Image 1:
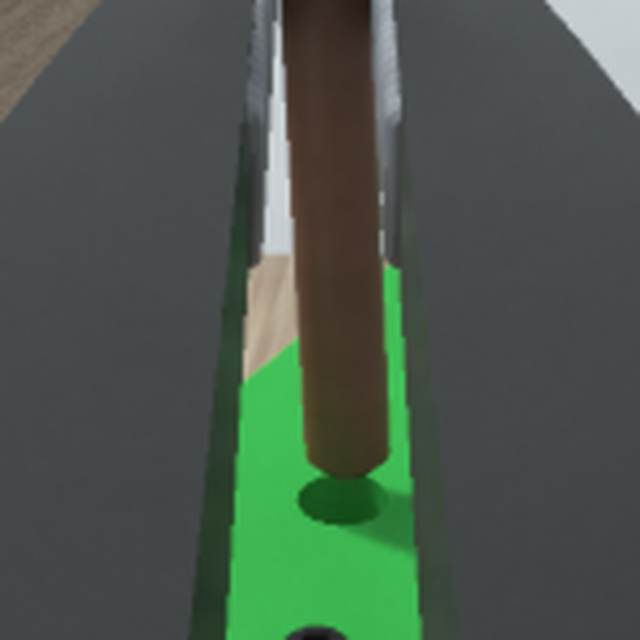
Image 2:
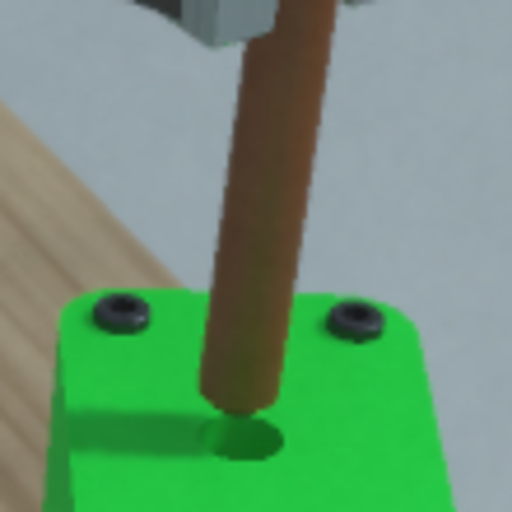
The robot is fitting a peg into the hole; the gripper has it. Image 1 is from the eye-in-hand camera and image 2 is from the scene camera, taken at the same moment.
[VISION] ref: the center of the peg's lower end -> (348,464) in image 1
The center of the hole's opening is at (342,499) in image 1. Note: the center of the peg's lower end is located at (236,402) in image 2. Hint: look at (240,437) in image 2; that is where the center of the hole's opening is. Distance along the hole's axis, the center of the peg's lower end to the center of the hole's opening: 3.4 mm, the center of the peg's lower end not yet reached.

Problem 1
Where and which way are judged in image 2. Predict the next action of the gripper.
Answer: Move the peg 0.7 mm right. Then slide it straight in.
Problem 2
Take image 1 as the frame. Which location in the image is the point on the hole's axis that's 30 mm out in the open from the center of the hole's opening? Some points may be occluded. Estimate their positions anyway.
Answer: (337,151)
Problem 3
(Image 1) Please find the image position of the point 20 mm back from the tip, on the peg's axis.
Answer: (337,233)
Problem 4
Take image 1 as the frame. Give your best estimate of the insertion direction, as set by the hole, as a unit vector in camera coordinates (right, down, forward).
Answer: [0.02, 0.96, 0.28]
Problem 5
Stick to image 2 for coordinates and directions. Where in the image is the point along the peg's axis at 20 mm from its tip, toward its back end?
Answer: (266,194)
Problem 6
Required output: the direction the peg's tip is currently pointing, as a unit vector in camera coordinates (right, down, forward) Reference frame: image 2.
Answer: [-0.02, 0.83, 0.55]
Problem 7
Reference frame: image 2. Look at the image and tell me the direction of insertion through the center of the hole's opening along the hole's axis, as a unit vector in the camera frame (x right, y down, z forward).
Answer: [0.01, 0.82, 0.57]
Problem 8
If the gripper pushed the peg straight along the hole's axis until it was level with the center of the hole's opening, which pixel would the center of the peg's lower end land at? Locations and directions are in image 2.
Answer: (232,436)
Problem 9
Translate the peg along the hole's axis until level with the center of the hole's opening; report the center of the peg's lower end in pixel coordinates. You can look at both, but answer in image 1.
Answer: (349,502)
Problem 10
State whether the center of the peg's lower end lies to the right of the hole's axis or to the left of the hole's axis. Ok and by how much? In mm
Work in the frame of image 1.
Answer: right, 0.5 mm
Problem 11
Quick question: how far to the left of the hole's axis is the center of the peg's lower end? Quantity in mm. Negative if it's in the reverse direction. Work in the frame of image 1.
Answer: -0.5
